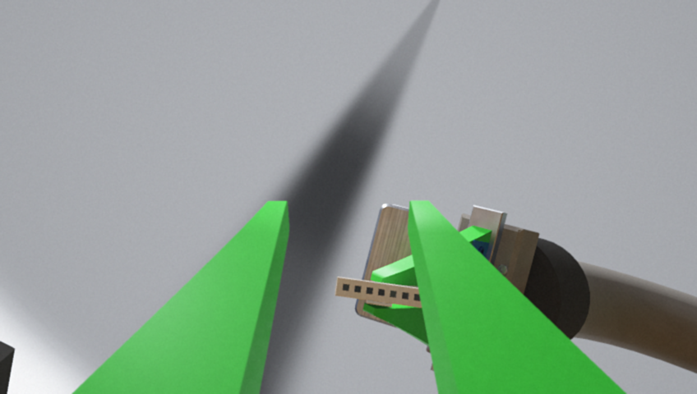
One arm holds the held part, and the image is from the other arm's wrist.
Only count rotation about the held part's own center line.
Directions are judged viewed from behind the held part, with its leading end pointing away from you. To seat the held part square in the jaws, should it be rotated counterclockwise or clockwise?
Counterclockwise

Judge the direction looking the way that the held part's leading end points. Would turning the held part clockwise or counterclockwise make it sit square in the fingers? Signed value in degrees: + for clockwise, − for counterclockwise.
-7

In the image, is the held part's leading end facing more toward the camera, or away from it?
Toward

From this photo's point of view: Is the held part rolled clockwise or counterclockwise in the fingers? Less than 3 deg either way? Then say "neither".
Counterclockwise
